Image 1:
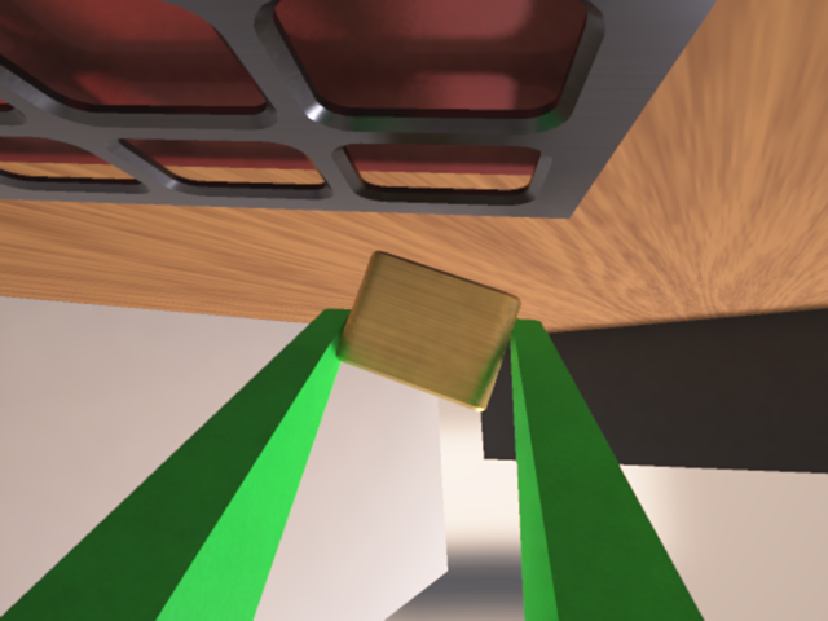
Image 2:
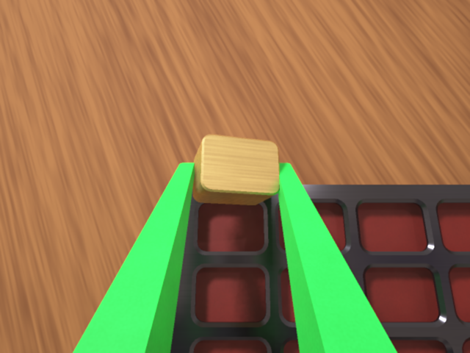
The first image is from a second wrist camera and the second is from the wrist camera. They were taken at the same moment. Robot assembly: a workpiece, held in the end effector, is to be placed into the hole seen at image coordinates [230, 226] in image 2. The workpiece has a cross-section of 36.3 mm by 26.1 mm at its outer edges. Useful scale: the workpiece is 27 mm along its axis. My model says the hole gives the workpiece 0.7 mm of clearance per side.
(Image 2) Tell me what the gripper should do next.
Swing the workpiece's back end 16° left, pivoting on its leading end. Shift the workpiece 1.6 mm right and 22.5 mm toward the bottom of the picture. Then guide it straight in.
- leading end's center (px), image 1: [448, 280]
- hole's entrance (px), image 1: [441, 178]
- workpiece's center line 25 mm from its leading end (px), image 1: [414, 376]
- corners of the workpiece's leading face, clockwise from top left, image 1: [374, 247], [520, 296], [511, 308], [390, 268]
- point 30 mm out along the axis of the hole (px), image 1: [432, 322]
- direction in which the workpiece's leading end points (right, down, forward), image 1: [0.33, -0.94, 0.07]
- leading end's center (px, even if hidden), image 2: [227, 179]
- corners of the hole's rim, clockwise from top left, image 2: [198, 202], [263, 202], [264, 251], [196, 251]
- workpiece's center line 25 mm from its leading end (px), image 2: [241, 165]
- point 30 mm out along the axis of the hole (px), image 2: [229, 219]
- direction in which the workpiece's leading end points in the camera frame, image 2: [-0.27, 0.27, 0.92]
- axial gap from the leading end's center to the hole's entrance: 17.3 mm
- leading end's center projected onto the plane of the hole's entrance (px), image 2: [228, 187]
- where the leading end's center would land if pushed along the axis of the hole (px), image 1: [452, 213]
